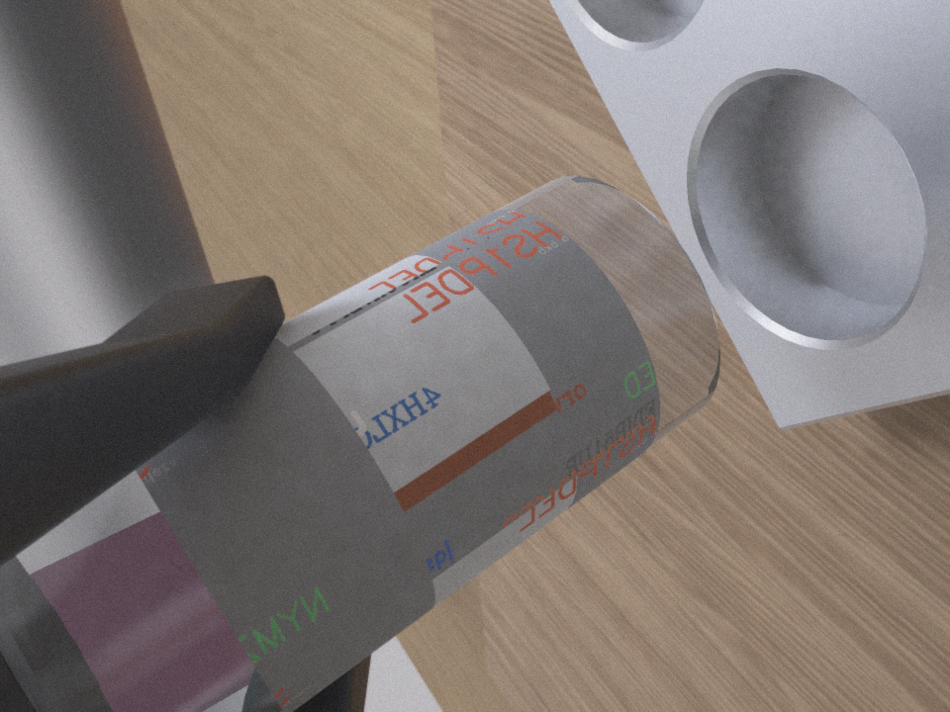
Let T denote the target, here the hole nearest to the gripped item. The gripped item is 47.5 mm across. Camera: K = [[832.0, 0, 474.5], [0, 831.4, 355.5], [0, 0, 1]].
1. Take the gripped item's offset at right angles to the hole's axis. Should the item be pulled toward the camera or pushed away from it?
pulled
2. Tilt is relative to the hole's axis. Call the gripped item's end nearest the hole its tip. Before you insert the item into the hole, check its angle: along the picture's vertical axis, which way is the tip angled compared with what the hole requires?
Up
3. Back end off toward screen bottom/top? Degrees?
Toward screen bottom, 5°
